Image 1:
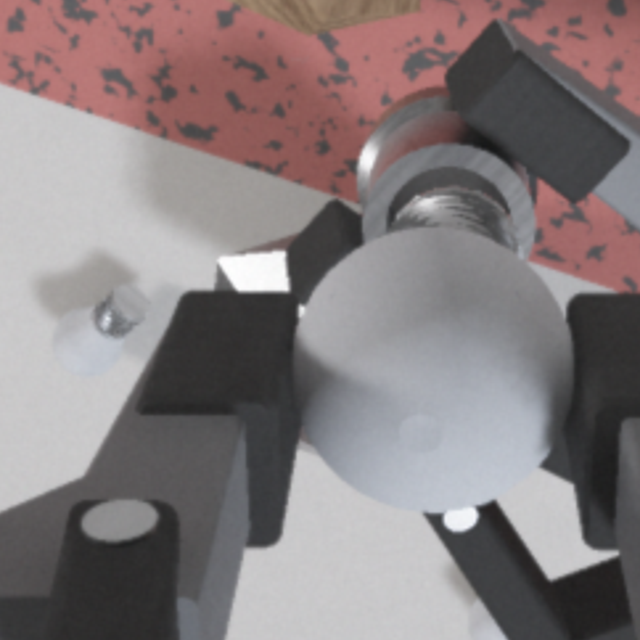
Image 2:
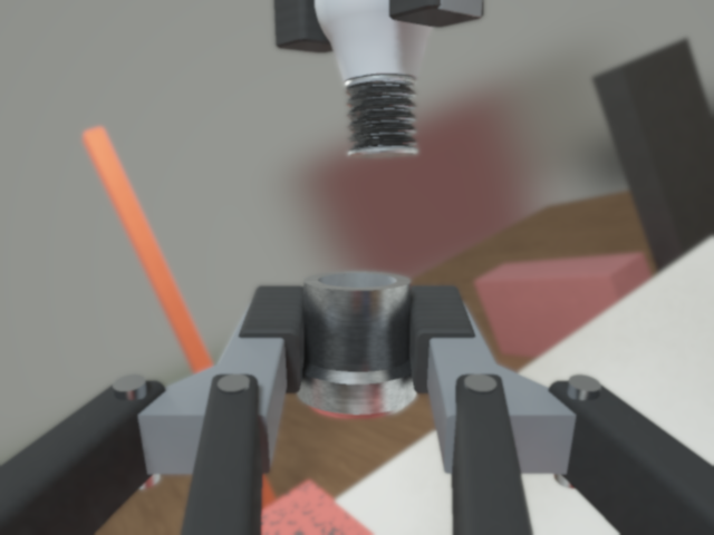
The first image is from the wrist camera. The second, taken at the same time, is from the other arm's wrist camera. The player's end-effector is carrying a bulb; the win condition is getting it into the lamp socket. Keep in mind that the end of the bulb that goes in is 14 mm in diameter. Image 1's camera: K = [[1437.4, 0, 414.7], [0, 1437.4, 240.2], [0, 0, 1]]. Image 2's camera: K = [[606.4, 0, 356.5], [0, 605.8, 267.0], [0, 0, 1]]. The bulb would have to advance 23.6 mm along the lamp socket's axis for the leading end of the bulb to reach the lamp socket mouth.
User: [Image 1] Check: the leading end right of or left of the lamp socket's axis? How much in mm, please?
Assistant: right, 0.6 mm
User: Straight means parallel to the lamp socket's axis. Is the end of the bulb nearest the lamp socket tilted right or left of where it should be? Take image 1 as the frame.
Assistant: right
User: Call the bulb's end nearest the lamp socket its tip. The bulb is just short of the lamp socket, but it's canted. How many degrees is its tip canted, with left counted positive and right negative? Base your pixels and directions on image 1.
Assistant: -4°
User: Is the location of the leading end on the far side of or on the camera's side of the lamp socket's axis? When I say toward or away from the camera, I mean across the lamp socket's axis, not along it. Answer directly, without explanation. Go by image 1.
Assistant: camera's side
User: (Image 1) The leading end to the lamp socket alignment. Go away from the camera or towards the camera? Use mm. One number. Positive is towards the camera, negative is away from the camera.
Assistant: -6.1
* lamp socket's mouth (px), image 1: (448, 227)
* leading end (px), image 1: (454, 248)
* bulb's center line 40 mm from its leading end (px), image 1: (421, 429)
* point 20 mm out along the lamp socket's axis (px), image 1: (450, 290)
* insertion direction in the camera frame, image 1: [0.01, -0.34, 0.94]
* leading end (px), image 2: (383, 155)
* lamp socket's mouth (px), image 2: (357, 279)
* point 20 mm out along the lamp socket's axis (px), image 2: (357, 174)
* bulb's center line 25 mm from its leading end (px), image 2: (378, 20)
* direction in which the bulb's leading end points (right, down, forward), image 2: [0.04, 0.99, 0.10]
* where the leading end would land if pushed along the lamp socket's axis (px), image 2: (381, 276)
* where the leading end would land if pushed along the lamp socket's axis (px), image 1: (452, 178)
